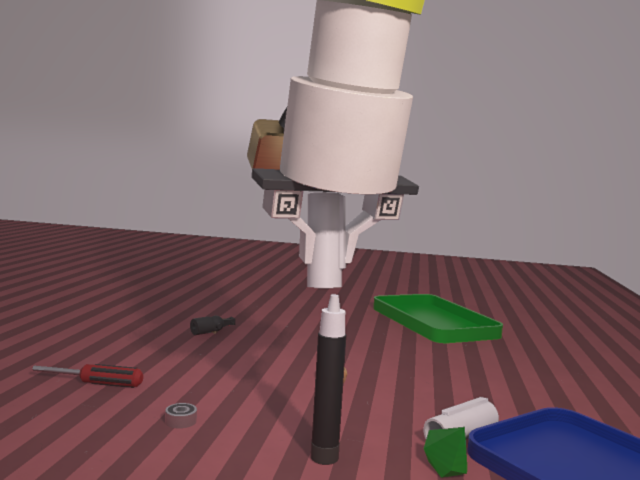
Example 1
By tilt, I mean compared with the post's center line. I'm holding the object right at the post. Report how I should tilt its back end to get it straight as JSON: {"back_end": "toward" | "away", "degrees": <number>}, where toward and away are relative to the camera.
{"back_end": "toward", "degrees": 10.5}
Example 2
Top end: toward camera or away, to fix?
toward
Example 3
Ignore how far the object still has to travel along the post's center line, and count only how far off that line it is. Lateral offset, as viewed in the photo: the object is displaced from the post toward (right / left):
Left
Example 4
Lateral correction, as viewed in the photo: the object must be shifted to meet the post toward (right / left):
Right
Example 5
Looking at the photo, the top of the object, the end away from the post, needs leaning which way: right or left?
right
